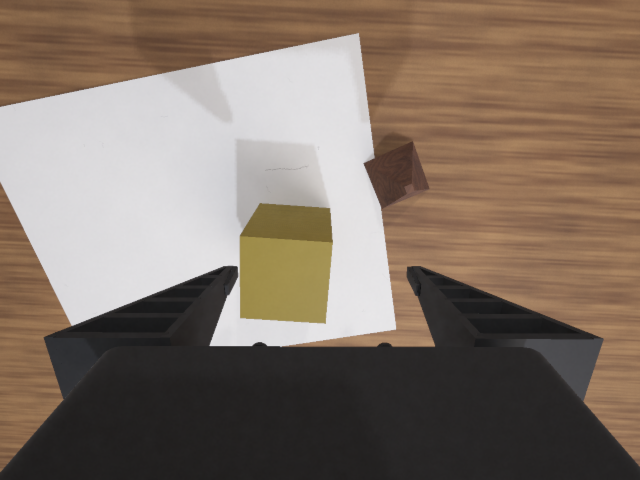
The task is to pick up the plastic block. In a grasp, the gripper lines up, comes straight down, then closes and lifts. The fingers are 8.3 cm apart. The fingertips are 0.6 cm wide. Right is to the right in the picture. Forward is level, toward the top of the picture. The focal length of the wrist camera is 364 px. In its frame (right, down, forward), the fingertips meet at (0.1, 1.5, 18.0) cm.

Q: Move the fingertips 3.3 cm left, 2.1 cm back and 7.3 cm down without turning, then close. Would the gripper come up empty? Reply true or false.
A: false
